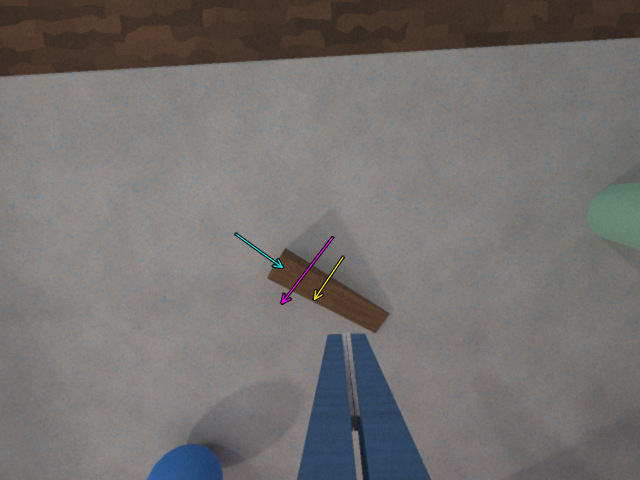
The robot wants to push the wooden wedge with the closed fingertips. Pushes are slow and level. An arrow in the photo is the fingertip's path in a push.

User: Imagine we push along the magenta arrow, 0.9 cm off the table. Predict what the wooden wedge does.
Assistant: It slides, and turns counterclockwise by about 45° (seen from above).
